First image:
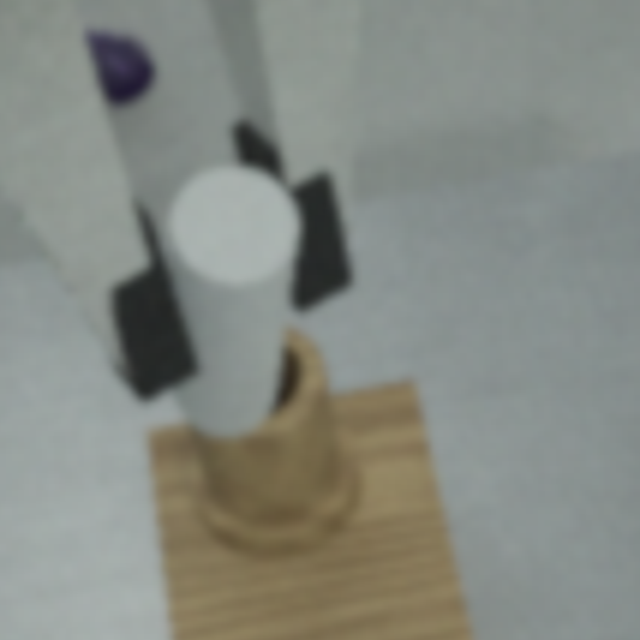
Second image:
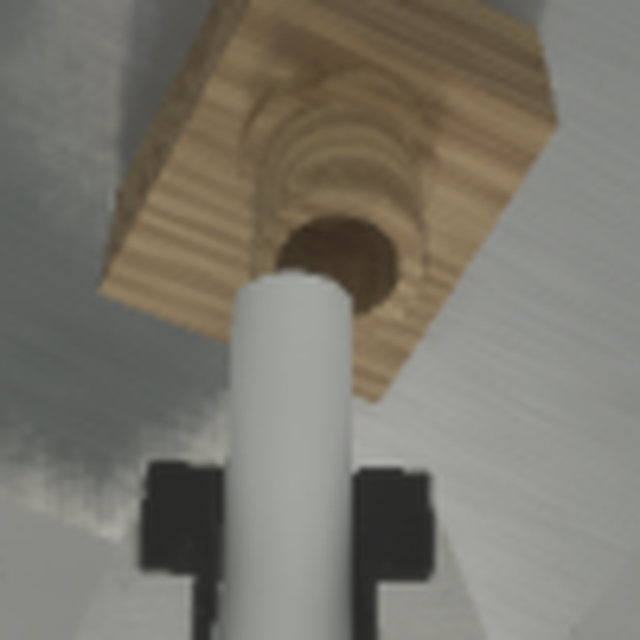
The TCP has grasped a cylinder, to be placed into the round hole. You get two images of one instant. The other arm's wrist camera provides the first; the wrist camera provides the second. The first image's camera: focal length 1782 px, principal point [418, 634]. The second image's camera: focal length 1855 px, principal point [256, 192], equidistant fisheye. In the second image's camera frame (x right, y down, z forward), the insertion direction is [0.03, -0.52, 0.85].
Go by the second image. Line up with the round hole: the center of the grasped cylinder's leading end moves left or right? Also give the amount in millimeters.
Right, 5 mm
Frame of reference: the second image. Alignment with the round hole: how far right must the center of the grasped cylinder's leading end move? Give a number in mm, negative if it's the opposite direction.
5
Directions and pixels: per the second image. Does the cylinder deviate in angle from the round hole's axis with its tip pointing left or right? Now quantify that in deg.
0°
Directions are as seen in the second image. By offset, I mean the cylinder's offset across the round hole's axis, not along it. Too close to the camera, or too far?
Too far.
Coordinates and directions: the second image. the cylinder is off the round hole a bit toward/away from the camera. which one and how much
away, 2 mm
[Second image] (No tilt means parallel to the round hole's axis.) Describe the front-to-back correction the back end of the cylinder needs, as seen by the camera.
Leaning toward the camera
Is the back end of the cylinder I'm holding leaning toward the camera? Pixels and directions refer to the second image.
No.
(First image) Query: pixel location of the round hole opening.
[251, 376]
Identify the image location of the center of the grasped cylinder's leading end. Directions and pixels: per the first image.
[224, 388]
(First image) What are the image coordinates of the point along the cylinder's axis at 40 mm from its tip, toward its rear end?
[234, 235]
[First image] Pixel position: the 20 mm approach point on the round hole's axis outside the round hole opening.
[223, 265]
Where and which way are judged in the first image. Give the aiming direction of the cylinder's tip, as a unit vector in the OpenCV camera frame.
[-0.13, 0.24, 0.96]
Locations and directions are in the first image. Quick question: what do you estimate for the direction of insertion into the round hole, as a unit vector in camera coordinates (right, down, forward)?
[0.07, 0.50, 0.86]
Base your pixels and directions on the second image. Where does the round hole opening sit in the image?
[338, 268]
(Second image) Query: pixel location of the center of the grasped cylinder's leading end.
[292, 308]
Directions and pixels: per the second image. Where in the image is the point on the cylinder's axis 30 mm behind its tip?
[285, 573]
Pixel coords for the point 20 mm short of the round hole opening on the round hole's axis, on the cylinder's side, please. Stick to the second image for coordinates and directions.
[338, 387]
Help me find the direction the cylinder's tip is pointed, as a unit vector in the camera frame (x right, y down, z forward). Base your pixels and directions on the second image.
[0.03, -0.78, 0.62]
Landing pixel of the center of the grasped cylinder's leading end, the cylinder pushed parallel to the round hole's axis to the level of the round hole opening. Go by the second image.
[293, 286]
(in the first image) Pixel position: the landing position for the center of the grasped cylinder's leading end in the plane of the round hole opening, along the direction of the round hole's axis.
[230, 407]
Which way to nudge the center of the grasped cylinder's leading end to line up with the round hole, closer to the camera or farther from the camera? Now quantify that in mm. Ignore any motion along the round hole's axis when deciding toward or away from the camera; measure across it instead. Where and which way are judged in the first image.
Farther, 4 mm
